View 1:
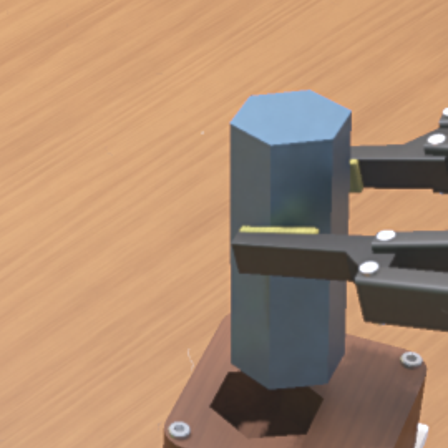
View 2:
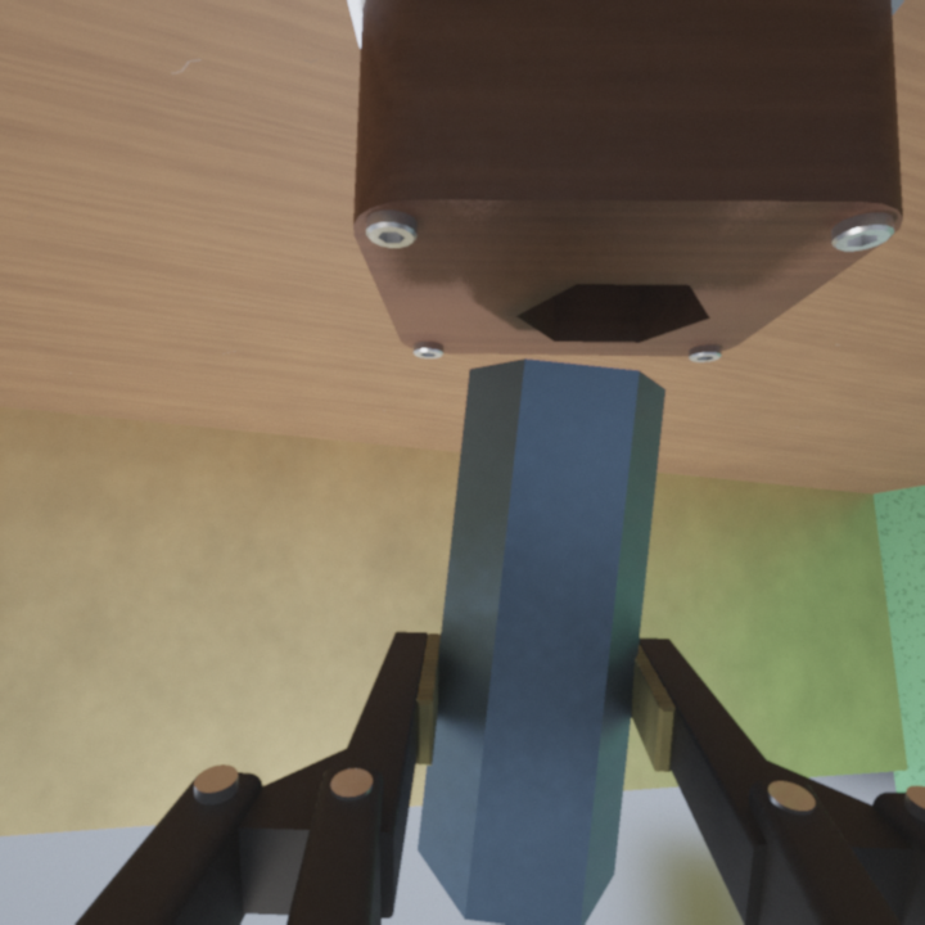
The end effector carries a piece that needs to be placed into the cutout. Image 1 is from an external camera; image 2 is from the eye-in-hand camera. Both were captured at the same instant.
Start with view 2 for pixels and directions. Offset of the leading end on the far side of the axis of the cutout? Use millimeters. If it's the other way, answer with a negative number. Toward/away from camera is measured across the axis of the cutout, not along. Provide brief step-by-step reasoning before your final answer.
View 2: leading end at [567, 379], cutout at [612, 317]
View 1: leading end at [287, 358], cutout at [266, 402]
Let g be the gap along the axis, d the offset away from view 2's camera, and s the offset to the right in view 2
s ≈ -7.7 mm
In view 2 it looks 9.9 mm out along the axis: 0.95 g + 0.33 d + 0.01 s = 9.9
In view 1 it looks 5.0 mm across the axis (right is positive): -1.0 d - 0.08 s = 5.0
Solving: g = 12.0 mm, d = -4.4 mm
=> -4.4
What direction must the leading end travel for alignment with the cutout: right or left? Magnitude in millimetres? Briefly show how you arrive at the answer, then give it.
Leading end at [567, 379], cutout at [612, 317]
Gap along the axis ≈ 12.1 mm
Pushed straight in, it lands at [567, 310]
Its miss has a component of 44.9 px left
Scale that way ≈ 5.81 px/mm
Offset = 44.9 / 5.81 = 7.7 mm
=> right, 7.7 mm
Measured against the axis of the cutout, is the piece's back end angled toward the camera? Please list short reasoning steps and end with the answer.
If it were straight, the piece would be seen about 76° from end-on
It's seen about 81° from end-on
Its back end leans 81 - 76 = 5° away from the camera, so its leading end points toward the camera
=> no
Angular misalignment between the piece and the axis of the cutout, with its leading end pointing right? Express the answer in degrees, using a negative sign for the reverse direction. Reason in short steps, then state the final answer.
Leading end at [567, 379]
50 mm back along its center line: [536, 669]
If it were straight, that would be at [565, 679]
The difference has a component of 31.2 px left
At about 6.04 px/mm, that's 31.2 / 6.04 = 5.2 mm
Its back end leans asin(5.2 / 50) = 6° that way, so its leading end points right
=> 6
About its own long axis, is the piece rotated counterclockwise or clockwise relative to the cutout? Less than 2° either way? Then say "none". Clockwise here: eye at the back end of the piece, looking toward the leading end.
none
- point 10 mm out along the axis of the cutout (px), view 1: [268, 378]
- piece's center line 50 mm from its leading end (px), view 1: [289, 217]
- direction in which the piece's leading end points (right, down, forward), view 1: [0.14, 0.85, 0.50]
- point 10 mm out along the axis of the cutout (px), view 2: [612, 372]
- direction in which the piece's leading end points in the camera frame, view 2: [0.11, -0.99, 0.01]
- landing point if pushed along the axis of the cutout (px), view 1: [284, 388]
